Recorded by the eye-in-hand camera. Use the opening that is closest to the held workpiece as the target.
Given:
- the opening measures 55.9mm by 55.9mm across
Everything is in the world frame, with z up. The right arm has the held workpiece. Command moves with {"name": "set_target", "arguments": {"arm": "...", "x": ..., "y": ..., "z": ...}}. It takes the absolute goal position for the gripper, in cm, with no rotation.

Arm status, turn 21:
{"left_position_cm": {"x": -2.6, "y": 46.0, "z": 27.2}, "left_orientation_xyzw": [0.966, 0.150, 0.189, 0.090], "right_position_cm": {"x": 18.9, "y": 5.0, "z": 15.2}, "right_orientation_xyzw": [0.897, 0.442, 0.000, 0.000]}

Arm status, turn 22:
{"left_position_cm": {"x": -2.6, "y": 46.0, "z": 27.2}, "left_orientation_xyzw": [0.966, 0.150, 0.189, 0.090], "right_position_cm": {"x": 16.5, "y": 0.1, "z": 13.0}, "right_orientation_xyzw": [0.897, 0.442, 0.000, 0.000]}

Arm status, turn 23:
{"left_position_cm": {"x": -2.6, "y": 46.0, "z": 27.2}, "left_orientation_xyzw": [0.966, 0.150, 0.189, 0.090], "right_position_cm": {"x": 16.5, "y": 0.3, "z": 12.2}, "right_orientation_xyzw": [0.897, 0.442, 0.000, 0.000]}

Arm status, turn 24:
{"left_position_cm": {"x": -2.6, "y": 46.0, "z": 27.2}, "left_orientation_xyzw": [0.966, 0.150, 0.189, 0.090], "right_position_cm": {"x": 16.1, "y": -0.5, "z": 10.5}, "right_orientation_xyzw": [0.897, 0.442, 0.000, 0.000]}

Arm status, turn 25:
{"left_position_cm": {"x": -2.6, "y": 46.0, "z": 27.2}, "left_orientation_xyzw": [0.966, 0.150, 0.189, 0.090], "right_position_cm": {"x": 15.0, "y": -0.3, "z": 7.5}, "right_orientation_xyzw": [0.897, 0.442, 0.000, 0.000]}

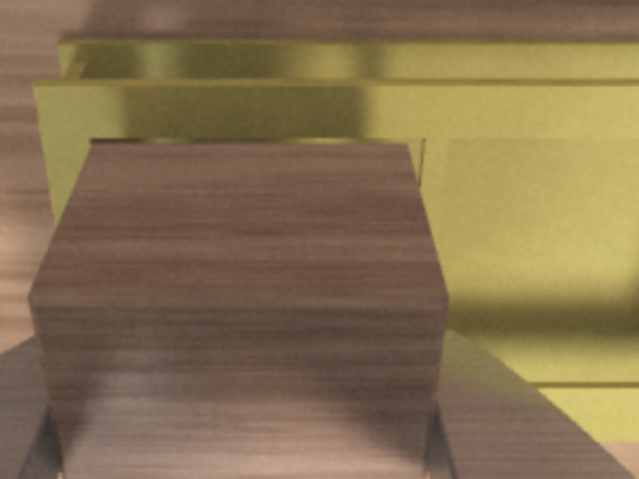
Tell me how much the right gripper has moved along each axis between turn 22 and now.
{"x": -1.5, "y": -0.4, "z": -5.5}

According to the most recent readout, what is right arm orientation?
[0.897, 0.442, 0.000, 0.000]

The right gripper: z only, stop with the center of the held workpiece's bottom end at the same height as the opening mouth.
{"name": "set_target", "arguments": {"arm": "right", "x": 15.0, "y": -0.3, "z": 6.7}}
